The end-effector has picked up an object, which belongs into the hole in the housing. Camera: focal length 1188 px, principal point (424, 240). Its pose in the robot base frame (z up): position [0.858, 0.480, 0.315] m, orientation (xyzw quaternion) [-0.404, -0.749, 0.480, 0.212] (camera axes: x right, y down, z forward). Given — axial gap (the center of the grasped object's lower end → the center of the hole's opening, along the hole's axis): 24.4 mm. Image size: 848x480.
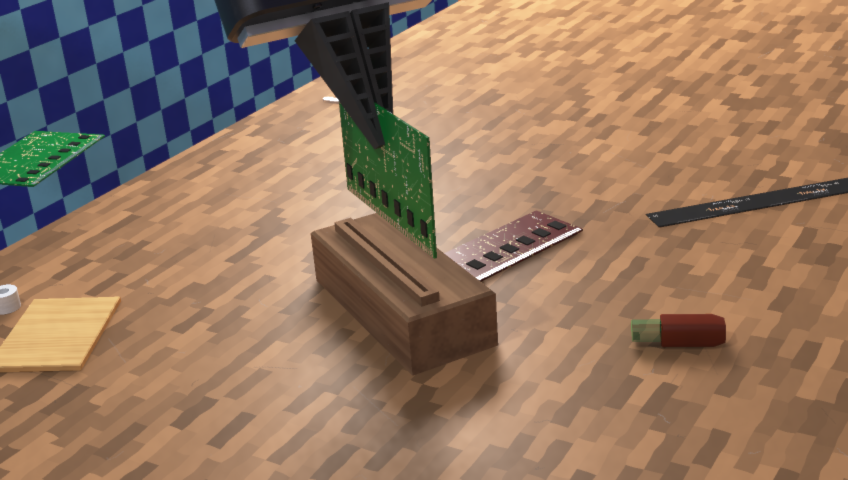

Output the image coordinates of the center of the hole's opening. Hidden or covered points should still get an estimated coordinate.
(383, 254)

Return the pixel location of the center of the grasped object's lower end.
(389, 221)

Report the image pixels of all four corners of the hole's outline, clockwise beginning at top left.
(344, 223), (348, 222), (427, 289), (422, 290)

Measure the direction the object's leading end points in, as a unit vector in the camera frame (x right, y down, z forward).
[0.06, 0.88, 0.47]

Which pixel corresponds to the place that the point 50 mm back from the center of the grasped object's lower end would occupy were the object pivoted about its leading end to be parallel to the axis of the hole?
(381, 134)

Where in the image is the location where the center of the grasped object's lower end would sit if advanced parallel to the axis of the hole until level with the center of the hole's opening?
(393, 262)

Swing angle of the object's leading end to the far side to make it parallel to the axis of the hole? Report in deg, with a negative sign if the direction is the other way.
-1

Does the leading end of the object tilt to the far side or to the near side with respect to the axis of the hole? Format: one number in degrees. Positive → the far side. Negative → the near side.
+1

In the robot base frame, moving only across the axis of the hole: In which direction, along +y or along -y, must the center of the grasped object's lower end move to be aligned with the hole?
-y

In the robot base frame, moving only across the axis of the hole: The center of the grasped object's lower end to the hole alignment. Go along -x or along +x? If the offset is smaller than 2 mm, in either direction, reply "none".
-x

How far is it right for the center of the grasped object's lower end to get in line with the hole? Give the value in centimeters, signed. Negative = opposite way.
-0.5

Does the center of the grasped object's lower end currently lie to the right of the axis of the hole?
yes

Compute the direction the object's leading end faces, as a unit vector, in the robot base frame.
[-0.01, -0.02, -1.00]

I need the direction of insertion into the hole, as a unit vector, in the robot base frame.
[0.00, 0.00, -1.00]

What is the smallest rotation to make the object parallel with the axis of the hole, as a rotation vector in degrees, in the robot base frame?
[1, -1, 0]

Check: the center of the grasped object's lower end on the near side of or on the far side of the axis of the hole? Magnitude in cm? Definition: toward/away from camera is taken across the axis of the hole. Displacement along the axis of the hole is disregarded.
near side, 1.0 cm

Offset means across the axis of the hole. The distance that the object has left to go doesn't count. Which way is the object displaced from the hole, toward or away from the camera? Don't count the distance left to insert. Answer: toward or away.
toward

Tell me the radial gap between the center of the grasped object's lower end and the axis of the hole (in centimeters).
1.1 cm
